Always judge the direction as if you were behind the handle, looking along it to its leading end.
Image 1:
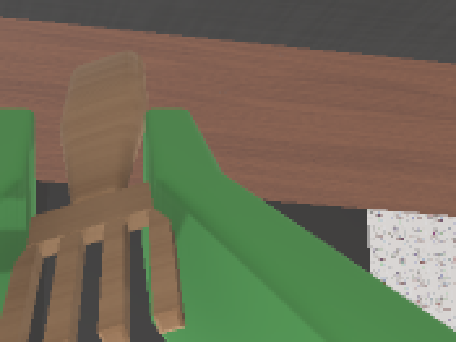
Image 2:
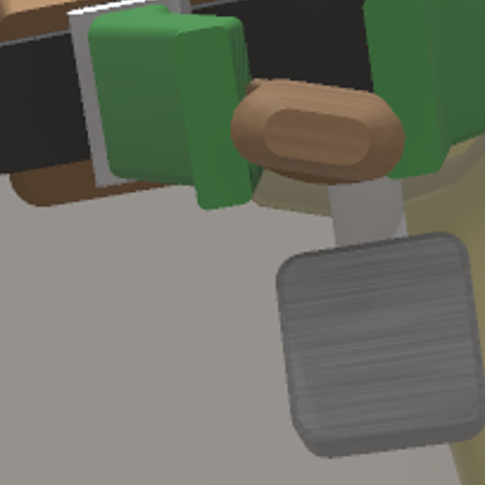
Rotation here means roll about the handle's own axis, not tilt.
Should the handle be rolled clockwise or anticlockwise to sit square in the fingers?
clockwise
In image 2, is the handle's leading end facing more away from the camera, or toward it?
toward
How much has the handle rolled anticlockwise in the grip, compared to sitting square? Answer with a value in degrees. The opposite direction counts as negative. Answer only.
19
